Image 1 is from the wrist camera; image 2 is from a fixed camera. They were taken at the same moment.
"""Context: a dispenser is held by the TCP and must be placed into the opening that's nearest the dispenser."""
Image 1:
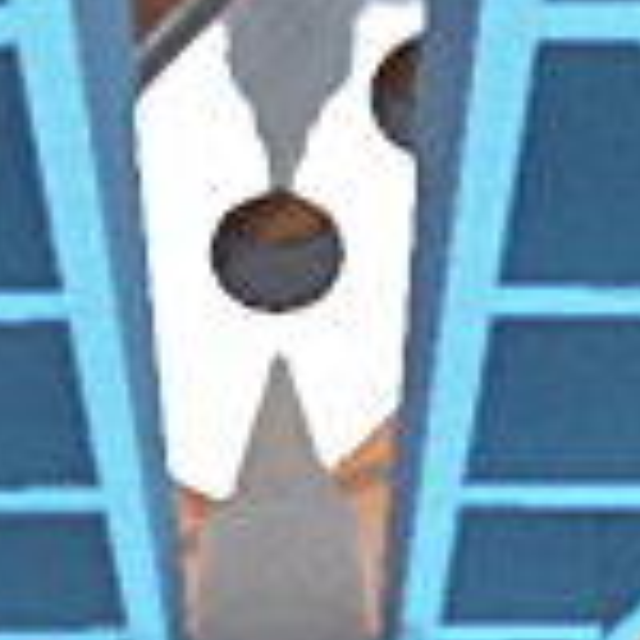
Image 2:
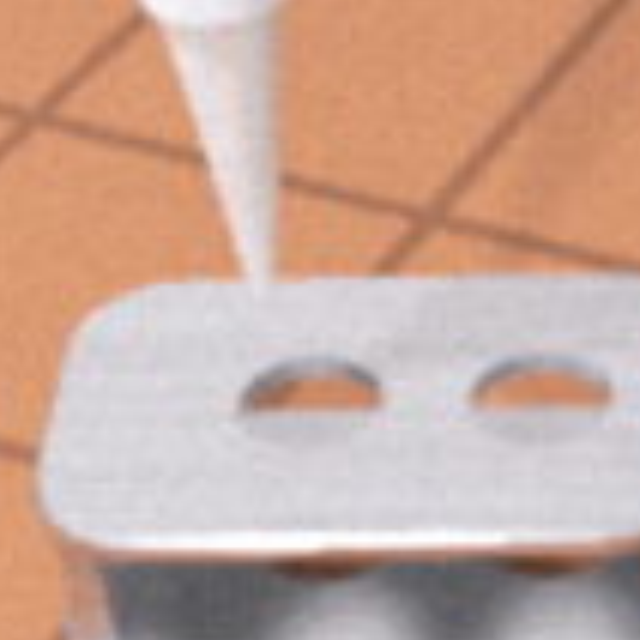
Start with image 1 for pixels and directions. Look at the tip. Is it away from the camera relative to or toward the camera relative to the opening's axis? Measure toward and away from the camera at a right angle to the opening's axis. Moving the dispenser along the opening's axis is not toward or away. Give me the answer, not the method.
Away

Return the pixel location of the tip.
(279, 357)

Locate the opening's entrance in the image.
(277, 254)

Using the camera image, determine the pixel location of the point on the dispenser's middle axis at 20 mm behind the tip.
(281, 493)

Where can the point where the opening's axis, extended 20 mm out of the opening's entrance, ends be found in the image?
(278, 369)

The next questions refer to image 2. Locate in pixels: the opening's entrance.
(310, 402)

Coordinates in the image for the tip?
(263, 287)

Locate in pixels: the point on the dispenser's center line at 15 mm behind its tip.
(238, 121)

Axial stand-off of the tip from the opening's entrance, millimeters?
12.8 mm

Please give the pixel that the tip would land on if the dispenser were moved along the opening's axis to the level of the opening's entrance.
(284, 418)

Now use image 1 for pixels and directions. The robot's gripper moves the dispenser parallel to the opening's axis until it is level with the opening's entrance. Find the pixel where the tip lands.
(278, 284)
